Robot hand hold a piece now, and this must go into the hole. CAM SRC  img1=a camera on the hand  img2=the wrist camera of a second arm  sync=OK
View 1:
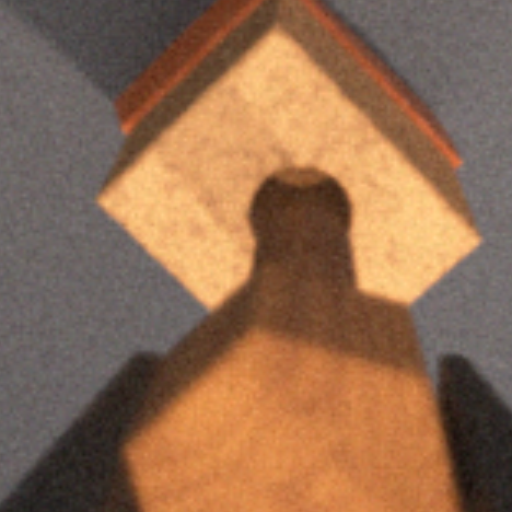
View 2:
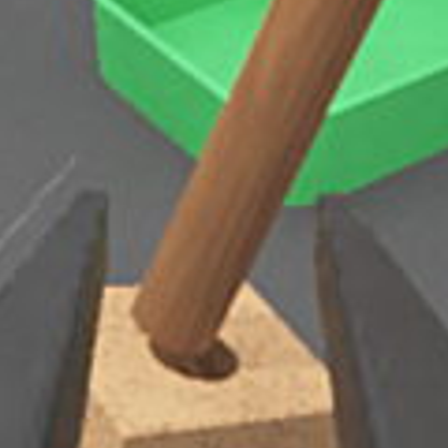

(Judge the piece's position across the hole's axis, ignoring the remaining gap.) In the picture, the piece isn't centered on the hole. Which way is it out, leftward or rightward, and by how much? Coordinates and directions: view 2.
Leftward, 4 mm
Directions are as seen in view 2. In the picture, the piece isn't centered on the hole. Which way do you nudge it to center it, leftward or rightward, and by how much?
Rightward, 4 mm
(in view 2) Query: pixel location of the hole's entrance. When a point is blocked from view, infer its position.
(194, 353)
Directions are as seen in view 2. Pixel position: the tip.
(172, 324)
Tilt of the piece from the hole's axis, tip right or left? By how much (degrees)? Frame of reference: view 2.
6.8 deg left
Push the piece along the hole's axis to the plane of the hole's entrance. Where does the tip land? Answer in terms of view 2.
(166, 344)
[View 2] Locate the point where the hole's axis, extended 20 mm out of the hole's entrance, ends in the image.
(231, 239)
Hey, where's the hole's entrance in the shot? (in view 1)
(300, 216)
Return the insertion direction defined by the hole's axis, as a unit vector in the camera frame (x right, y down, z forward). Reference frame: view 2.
[-0.28, 0.87, 0.40]
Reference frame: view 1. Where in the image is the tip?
(304, 254)
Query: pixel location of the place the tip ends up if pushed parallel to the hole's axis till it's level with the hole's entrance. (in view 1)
(304, 246)
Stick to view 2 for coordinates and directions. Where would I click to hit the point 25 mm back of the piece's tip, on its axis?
(238, 186)
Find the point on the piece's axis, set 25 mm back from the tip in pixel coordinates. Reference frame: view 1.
(302, 296)
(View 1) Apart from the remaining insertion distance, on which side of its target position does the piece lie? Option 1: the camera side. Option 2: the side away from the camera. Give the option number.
2
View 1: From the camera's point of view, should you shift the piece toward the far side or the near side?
The near side
